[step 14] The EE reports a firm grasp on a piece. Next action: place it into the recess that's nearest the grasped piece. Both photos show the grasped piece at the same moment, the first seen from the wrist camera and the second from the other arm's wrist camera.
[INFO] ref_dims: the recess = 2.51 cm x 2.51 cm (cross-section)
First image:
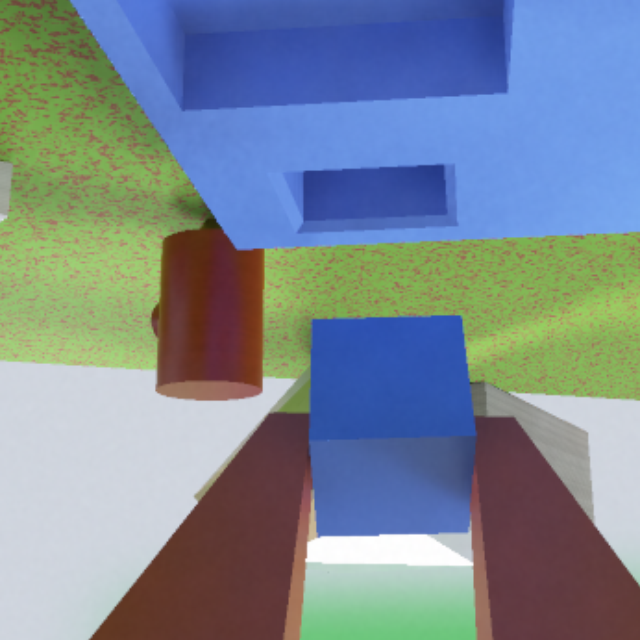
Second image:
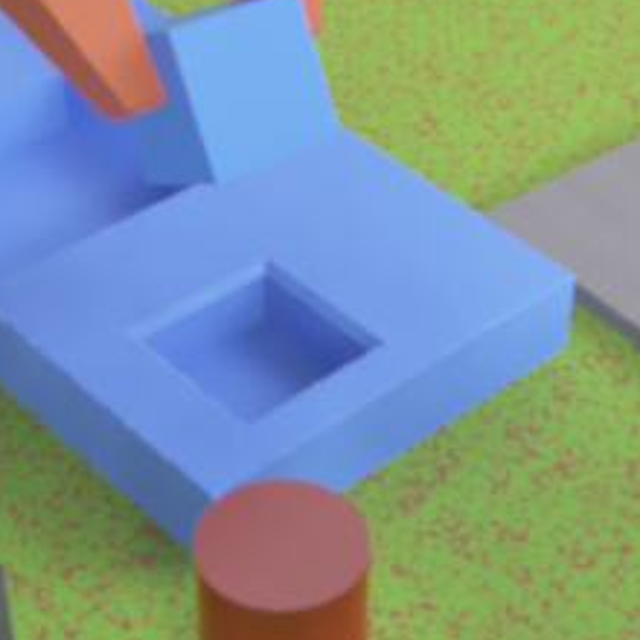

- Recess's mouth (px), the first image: (368, 201)
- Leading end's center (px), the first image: (387, 368)
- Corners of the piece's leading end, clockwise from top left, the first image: (311, 319), (461, 314), (456, 412), (318, 416)
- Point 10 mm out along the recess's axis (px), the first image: (369, 260)
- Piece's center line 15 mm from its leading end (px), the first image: (391, 448)
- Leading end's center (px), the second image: (242, 160)
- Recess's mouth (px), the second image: (255, 337)
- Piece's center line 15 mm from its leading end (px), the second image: (211, 61)
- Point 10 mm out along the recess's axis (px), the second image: (255, 287)
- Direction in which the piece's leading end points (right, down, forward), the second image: [0.27, 0.93, 0.26]
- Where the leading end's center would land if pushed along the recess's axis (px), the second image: (245, 311)
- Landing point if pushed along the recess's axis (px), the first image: (383, 187)

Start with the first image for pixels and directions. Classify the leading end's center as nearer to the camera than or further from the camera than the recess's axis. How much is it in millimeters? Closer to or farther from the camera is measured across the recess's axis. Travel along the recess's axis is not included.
Nearer, 6.0 mm

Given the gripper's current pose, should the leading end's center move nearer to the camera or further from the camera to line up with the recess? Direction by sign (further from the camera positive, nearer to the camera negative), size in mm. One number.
6.0

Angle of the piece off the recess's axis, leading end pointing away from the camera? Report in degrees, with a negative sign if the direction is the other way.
30.7

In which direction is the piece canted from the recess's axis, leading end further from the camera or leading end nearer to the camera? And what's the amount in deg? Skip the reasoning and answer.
Further, 30.7°

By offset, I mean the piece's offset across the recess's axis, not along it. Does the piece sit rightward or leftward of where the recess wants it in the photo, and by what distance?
Rightward, 2.3 mm

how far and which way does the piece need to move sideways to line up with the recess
2.3 mm left

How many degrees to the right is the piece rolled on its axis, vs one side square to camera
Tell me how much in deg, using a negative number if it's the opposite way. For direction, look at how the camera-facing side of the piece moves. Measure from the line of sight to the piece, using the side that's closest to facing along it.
1.5

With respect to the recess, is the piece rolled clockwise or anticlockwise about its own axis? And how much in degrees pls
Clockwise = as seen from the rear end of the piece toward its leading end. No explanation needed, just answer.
Clockwise, 4.9°

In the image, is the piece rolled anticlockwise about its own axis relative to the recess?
No

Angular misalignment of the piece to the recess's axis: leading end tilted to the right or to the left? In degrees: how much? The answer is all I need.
Left, 0.9°

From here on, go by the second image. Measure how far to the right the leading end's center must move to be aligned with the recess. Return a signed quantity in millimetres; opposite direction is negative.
1.5

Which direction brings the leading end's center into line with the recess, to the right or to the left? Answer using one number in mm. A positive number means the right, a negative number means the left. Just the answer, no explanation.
1.5
